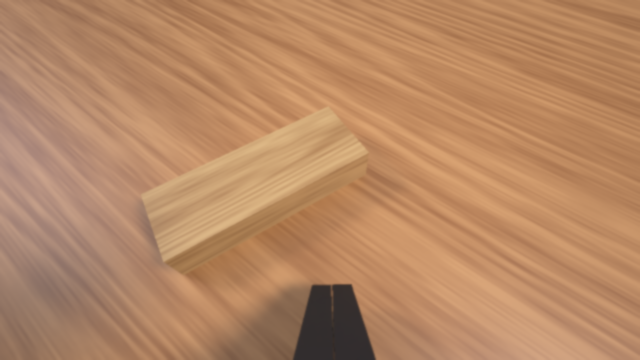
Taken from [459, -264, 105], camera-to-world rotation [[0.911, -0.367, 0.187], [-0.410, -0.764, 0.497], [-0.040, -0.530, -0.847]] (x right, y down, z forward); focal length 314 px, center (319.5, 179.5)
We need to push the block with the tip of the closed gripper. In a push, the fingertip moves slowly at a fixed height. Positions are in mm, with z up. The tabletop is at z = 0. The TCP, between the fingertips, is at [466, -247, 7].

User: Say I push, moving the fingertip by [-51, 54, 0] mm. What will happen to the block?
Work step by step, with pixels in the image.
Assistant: The push goes from [332, 302] to [135, 218].
In the image, it goes mostly left.
The center of mass is at [261, 183].
The push's line passes below the center of mass.
Pushing left, below the center of mass, turns it clockwise.
Answer: It slides, and turns clockwise by about 30° (seen from above).

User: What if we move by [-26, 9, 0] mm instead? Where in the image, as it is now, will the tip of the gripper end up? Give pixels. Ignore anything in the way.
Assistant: [238, 312]

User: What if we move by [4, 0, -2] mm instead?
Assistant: [343, 297]

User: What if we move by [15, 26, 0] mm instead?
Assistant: [338, 211]
